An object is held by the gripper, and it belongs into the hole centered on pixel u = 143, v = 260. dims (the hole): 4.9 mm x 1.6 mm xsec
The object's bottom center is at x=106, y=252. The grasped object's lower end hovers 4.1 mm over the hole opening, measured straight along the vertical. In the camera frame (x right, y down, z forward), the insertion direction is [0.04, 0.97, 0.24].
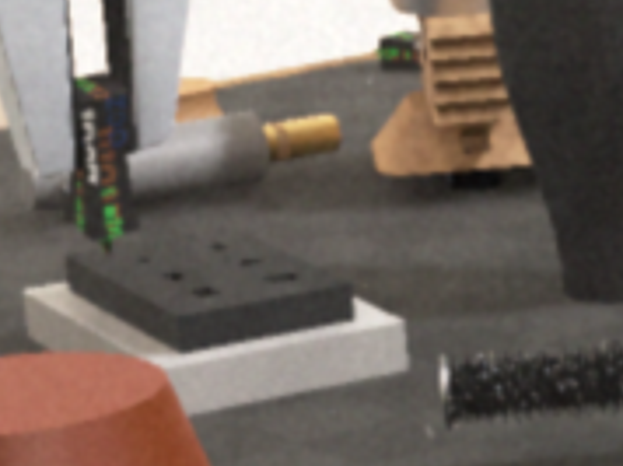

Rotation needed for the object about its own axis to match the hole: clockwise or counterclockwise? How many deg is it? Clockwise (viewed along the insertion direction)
Unclear from this view: probably between 38° clockwise and 26° counterclockwise. A closer look or another angle would help.

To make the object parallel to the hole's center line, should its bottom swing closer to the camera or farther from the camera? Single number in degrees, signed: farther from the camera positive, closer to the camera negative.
-13

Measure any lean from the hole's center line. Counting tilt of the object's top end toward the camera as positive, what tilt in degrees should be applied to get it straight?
-13°

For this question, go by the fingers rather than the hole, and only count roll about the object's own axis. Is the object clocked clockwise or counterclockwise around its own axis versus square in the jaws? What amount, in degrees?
Hard to tell from this view: somewhere between 32° clockwise and 32° counterclockwise. I'd look again from closer, or from another side.

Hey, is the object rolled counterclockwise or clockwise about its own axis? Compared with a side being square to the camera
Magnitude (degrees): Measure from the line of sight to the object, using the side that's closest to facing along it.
Can't tell exactly from this view: somewhere between 0° and 63° counterclockwise. I'd look again from closer, or from another side.

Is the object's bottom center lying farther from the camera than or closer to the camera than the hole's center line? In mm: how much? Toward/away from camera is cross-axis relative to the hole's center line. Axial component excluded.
Can't tell exactly from this view: probably between 15.0 mm closer and 3.0 mm closer. I'd look again from closer, or from another side.

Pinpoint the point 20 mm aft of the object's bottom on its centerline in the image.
x=97, y=148

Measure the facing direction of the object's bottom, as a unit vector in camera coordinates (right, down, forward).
[-0.03, 0.90, 0.44]

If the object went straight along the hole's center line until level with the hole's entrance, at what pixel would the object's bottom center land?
x=108, y=274

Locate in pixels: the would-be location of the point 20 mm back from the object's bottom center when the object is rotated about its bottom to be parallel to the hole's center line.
x=94, y=141

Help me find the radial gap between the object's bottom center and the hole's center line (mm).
10.0
